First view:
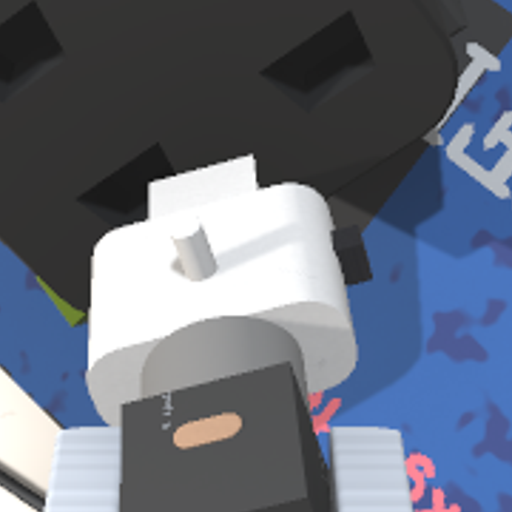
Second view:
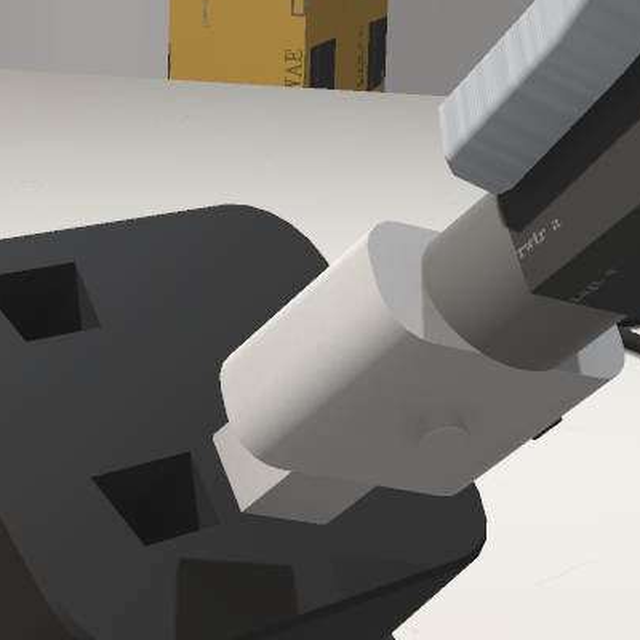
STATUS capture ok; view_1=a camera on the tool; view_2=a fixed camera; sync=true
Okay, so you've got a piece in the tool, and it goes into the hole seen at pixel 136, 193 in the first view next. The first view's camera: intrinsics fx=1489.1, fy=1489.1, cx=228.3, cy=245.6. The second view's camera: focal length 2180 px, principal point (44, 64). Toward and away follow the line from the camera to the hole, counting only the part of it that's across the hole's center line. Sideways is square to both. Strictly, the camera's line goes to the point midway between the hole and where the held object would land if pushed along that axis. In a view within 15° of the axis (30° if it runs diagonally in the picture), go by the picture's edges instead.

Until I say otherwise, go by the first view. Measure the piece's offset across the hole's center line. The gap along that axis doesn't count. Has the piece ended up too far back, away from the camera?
No
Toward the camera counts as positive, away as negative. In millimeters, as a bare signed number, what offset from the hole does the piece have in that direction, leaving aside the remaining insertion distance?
3.9
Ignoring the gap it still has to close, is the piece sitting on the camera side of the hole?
Yes
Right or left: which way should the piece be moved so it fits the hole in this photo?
left
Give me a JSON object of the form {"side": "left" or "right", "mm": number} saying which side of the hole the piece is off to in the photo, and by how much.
{"side": "right", "mm": 10.4}
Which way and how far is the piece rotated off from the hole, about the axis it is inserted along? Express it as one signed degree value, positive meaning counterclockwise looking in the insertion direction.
-21°
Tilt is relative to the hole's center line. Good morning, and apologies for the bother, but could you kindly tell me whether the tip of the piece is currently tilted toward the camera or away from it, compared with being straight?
Toward
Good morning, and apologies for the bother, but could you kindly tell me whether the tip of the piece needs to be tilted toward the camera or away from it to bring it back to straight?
Away
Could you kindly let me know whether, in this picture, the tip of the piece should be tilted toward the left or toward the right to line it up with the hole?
The tip should be tilted toward the right.
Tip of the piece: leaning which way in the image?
Left
